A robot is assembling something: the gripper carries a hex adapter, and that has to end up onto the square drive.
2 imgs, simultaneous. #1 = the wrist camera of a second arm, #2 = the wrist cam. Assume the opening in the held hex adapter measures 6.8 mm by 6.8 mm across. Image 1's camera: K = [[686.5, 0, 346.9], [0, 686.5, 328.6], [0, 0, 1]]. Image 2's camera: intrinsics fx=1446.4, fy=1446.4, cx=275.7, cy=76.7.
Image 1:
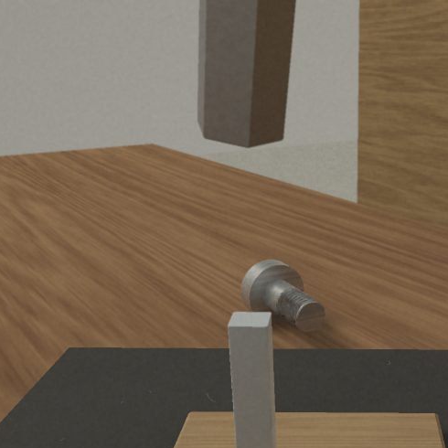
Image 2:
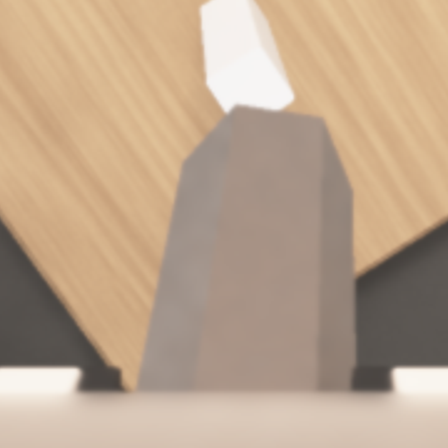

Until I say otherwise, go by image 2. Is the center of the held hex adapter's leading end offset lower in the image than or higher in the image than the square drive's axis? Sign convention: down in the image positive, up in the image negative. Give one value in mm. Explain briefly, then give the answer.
Leading end at (267, 174), square drive at (250, 90)
Gap along the axis ≈ 29.5 mm
Pushed straight on, it lands at (249, 90)
Its miss has a component of 0.9 px down in the image
Scale that way ≈ 10.1 px/mm
Offset = 0.9 / 10.1 = 0.1 mm
So: 0.1
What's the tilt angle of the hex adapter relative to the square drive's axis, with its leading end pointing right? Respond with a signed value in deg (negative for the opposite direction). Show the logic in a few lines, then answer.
Leading end at (267, 174)
20 mm back along its center line: (253, 325)
If it were straight, that would be at (286, 260)
The difference has a component of 32.5 px left
At about 15.67 px/mm, that's 32.5 / 15.67 = 2.1 mm
Its tail end leans asin(2.1 / 20) = 6° that way, so its leading end points right
So: 6
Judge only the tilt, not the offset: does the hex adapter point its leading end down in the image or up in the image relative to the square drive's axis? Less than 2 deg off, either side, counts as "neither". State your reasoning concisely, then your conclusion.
Leading end at (267, 174)
20 mm back along its center line: (253, 325)
If it were straight, that would be at (286, 260)
The difference has a component of 68.1 px down in the image
At about 14.87 px/mm, that's 68.1 / 14.87 = 4.6 mm
Its tail end leans asin(4.6 / 20) = 13° that way, so its leading end points up in the image
So: Up
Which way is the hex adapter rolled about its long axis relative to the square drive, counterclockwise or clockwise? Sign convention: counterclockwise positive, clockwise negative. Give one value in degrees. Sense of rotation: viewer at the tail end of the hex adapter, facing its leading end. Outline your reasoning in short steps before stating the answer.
Across its leading end, its midline runs from (198, 196) to (338, 151)
Matched to the square drive, that would run from (205, 207) to (331, 139)
So it's rolled about 12° clockwise
So: -12
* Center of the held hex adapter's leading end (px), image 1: (240, 131)
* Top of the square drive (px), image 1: (249, 319)
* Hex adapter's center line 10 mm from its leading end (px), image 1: (243, 61)
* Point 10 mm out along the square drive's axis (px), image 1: (246, 260)
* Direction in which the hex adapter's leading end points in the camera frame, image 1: [-0.14, 0.81, 0.57]
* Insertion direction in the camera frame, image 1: [-0.01, 0.92, 0.39]
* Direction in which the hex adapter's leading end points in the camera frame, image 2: [0.04, -0.43, 0.90]
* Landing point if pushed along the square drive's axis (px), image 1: (250, 319)
